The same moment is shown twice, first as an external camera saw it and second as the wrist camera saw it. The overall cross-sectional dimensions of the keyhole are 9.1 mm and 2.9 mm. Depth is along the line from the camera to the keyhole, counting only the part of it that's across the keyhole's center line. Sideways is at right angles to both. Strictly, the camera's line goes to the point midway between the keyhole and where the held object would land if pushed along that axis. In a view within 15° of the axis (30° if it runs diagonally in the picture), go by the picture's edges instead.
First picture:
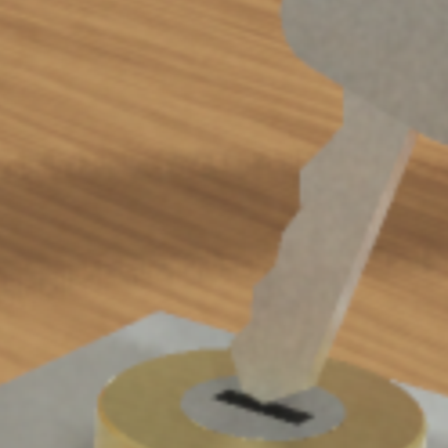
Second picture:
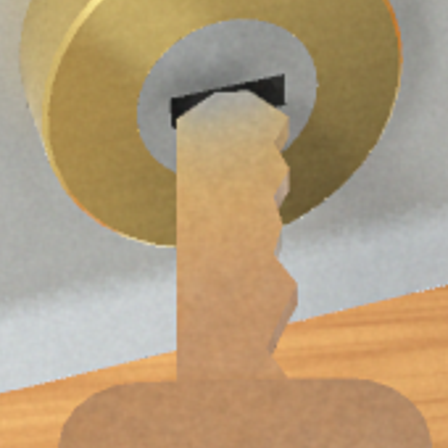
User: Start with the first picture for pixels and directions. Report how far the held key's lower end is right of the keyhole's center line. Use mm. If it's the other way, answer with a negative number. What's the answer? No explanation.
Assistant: -0.5
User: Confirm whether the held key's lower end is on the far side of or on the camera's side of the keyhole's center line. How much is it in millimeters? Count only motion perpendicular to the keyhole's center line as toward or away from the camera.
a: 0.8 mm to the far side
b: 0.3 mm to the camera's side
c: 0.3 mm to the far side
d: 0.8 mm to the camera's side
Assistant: d
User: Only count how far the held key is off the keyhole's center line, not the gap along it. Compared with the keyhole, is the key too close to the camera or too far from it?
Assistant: Too close
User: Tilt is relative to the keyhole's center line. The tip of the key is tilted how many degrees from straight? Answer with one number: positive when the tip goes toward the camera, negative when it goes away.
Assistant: -4°
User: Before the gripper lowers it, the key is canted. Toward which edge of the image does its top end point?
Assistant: Right
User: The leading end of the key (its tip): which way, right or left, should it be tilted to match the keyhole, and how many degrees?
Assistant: Right, 16°
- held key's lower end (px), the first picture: (259, 393)
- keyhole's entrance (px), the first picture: (263, 407)
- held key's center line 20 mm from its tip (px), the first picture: (341, 190)
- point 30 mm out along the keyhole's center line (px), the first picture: (290, 74)
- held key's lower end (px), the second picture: (232, 102)
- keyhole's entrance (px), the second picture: (227, 101)
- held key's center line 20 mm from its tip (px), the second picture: (239, 296)
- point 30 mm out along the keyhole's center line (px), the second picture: (362, 357)
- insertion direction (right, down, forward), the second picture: [-0.28, -0.63, 0.72]
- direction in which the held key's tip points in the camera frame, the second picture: [-0.02, -0.74, 0.68]
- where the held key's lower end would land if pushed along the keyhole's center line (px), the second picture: (226, 91)
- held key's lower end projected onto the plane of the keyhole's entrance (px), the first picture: (257, 410)
